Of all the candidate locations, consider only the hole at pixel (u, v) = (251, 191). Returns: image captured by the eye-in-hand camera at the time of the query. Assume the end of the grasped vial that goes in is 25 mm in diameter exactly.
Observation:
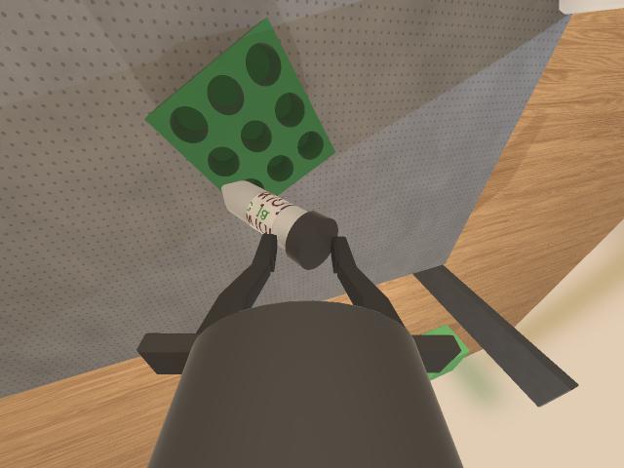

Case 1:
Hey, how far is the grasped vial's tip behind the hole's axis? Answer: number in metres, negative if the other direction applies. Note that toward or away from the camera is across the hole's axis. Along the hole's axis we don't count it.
-0.0273
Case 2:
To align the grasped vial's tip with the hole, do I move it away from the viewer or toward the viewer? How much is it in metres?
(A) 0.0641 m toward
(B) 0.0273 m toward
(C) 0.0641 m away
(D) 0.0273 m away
D
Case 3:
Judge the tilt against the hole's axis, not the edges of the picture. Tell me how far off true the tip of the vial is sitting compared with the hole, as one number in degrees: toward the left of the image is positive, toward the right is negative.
26°
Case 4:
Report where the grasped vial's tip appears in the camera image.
(225, 188)
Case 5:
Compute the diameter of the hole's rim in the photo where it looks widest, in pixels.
27 px
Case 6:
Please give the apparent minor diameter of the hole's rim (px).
25 px
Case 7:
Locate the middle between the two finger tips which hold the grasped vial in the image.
(304, 241)
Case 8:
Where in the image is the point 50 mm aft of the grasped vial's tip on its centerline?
(264, 212)
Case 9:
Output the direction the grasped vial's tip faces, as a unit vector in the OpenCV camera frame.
[-0.72, -0.41, 0.56]
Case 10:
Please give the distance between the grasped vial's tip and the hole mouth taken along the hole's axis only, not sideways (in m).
0.0433 m
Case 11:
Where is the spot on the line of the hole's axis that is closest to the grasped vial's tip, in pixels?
(258, 213)
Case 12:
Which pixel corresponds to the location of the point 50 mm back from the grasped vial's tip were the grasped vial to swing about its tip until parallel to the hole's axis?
(230, 224)
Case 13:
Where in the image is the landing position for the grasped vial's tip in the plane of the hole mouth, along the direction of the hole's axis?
(222, 168)
